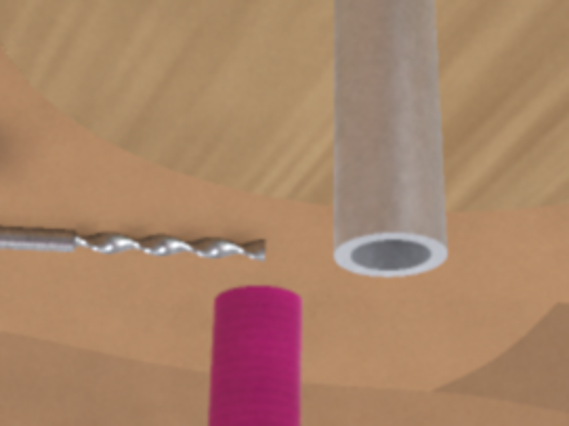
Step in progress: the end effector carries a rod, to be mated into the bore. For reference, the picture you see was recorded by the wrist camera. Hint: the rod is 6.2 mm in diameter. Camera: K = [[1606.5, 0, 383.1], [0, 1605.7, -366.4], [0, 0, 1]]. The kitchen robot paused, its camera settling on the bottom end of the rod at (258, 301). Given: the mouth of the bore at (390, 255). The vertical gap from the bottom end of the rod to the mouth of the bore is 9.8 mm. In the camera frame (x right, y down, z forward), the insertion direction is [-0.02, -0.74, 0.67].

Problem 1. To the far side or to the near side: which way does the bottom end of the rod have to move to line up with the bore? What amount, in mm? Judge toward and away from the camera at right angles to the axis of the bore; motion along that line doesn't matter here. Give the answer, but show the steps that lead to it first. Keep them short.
Tip at (258, 301), bore at (390, 255)
Gap along the axis ≈ 9.8 mm
Pushed straight in, it lands at (261, 167)
Its miss has a component of 89.6 px to the near side
Scale that way ≈ 5.13 px/mm
Offset = 89.6 / 5.13 = 17.5 mm
Answer: 17.5 mm to the far side
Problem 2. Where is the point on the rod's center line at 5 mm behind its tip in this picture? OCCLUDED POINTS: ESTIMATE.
(255, 376)
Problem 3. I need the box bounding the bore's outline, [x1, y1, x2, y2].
[350, 239, 431, 270]
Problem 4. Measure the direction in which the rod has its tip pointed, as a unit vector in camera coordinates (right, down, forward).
[-0.02, -0.74, 0.68]
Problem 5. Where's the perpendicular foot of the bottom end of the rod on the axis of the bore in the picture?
(394, 380)
